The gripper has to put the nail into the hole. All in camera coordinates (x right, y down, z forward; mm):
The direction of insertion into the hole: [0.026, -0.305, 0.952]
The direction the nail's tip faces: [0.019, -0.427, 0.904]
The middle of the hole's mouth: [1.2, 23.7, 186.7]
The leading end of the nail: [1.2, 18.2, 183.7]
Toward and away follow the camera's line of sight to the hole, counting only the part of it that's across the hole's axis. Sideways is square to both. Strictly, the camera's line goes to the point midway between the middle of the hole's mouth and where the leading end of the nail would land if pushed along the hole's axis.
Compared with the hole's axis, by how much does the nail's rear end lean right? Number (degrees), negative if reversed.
1
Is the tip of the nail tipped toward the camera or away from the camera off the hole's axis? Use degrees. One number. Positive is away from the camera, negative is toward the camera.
-7
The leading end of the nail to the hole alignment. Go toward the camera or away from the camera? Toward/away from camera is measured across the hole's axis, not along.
Away
